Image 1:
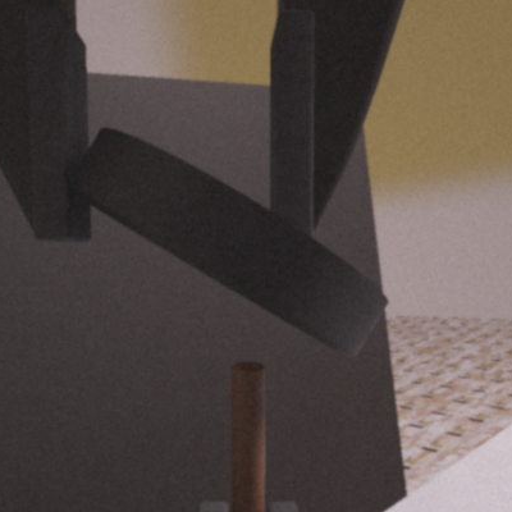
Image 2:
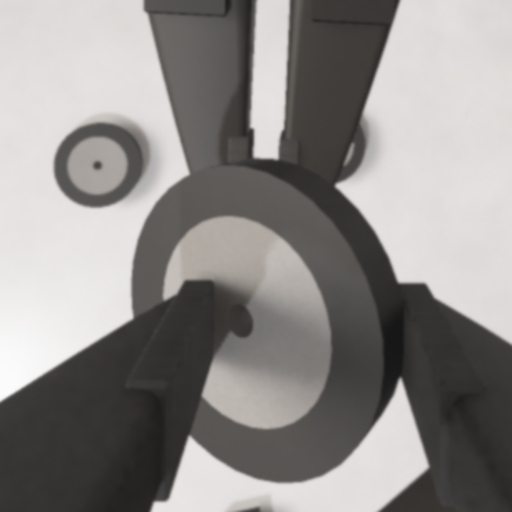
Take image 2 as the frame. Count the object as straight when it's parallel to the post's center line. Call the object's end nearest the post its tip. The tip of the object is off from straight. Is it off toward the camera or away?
toward
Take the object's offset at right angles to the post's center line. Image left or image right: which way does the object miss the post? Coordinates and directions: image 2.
Image right
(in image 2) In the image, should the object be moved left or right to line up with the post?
Left
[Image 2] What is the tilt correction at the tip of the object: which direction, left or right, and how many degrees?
Left, 29°
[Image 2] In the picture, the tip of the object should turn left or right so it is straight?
left
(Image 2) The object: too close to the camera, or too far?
Too far
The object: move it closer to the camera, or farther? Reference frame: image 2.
Closer
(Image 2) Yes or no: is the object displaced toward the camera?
No
